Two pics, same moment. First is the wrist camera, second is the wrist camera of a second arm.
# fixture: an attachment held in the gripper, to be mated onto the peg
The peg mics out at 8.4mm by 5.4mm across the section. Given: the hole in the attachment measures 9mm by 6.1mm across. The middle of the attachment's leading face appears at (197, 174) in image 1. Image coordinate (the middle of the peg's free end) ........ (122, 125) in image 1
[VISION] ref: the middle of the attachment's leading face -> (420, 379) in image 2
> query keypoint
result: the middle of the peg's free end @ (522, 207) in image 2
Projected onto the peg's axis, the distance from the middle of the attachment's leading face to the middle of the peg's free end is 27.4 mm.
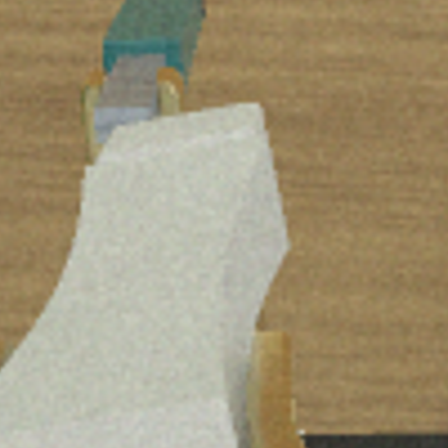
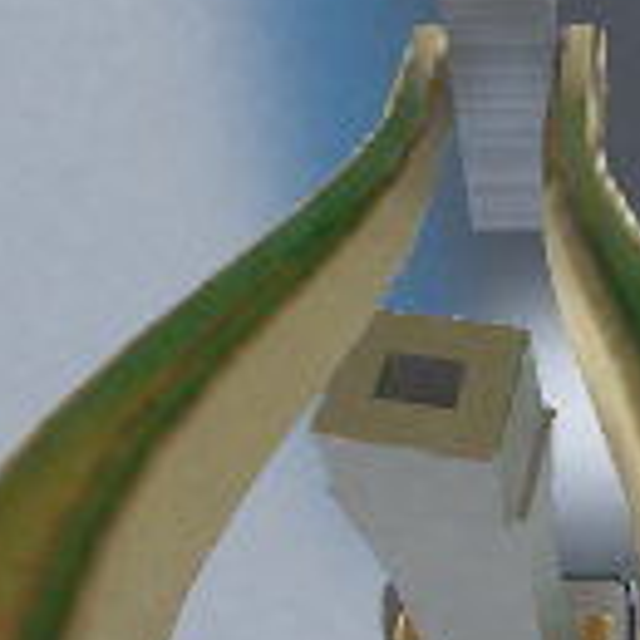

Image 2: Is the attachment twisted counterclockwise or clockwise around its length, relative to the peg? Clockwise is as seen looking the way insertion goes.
Counterclockwise
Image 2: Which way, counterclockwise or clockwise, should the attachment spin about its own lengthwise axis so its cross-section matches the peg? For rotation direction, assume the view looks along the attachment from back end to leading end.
Clockwise
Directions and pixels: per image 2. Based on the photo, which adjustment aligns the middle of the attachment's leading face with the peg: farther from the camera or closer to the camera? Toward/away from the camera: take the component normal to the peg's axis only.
Closer
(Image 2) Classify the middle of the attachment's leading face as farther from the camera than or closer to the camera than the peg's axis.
Farther
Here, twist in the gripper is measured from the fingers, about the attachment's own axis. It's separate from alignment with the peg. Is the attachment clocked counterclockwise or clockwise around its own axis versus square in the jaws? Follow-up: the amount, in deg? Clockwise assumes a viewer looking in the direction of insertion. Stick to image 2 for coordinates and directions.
Counterclockwise, 9°
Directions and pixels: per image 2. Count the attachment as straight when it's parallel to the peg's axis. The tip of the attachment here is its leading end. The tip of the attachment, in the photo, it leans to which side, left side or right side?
left
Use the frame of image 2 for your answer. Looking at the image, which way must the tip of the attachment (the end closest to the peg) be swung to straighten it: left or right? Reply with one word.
right
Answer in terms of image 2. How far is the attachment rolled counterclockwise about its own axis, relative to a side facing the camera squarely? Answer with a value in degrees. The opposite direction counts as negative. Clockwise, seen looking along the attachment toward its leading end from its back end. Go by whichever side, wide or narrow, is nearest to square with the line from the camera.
28
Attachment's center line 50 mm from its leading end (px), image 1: (153, 321)
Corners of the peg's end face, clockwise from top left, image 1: (93, 109), (149, 106), (151, 141), (96, 143)
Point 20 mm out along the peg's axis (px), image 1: (107, 165)
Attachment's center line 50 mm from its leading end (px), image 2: (486, 597)
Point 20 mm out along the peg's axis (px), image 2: (538, 342)
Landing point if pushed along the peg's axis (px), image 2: (382, 201)
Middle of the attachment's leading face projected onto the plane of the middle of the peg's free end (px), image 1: (207, 118)
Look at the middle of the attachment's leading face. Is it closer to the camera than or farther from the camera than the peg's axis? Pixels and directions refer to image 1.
Closer
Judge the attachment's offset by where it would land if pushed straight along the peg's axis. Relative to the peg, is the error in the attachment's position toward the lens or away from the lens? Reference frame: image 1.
Toward the lens
